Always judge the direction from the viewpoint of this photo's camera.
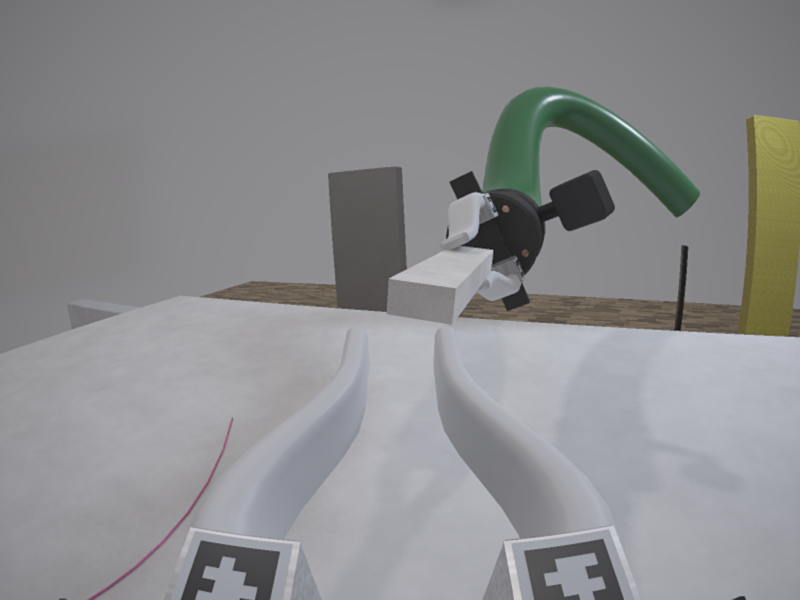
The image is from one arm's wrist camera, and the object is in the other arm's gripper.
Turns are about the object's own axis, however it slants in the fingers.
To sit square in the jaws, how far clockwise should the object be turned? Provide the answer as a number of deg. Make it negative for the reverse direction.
-30.1
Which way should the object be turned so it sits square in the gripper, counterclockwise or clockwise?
Counterclockwise
